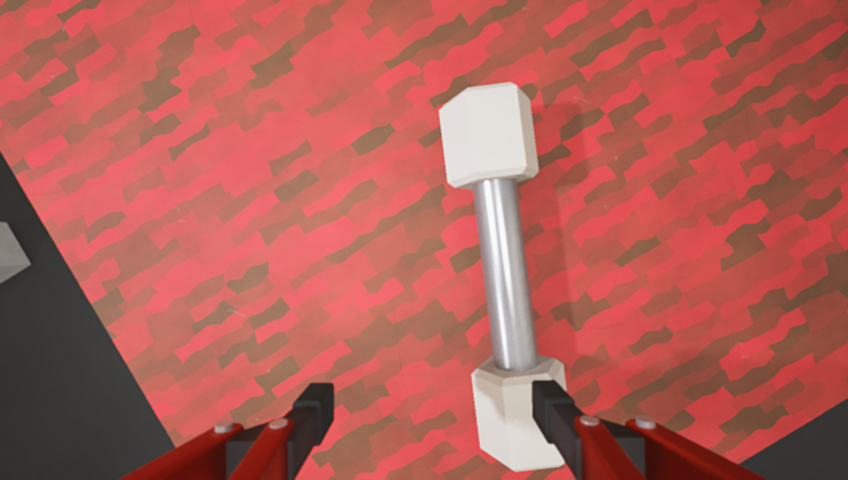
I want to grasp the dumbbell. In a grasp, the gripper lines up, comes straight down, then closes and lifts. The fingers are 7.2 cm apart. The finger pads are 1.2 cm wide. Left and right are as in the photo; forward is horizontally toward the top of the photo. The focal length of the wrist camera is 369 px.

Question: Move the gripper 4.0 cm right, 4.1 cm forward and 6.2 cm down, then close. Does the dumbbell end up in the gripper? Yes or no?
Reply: No
